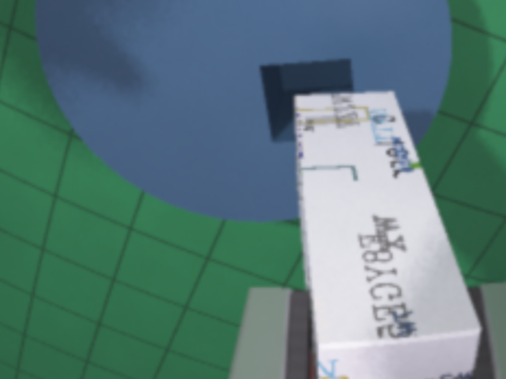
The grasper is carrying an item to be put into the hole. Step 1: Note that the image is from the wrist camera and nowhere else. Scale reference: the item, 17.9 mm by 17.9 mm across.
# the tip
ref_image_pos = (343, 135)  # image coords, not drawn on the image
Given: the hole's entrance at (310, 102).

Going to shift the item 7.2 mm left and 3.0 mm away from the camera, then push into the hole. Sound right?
Not yet. Tilt the item's tail end 7° left, pivoting on its tip. Twist it 6° counterclockwise, as seen from its tail end. Then make that move, and slide it straight in.
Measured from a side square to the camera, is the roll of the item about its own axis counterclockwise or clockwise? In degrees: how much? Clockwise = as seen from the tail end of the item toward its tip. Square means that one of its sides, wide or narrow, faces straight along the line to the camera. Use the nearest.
10° clockwise
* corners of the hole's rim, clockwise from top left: (259, 65), (350, 58), (359, 136), (272, 142)
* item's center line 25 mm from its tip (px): (360, 213)
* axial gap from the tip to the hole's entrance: 17.1 mm
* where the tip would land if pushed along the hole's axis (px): (345, 92)
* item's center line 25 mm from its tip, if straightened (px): (340, 216)
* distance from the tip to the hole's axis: 7.8 mm
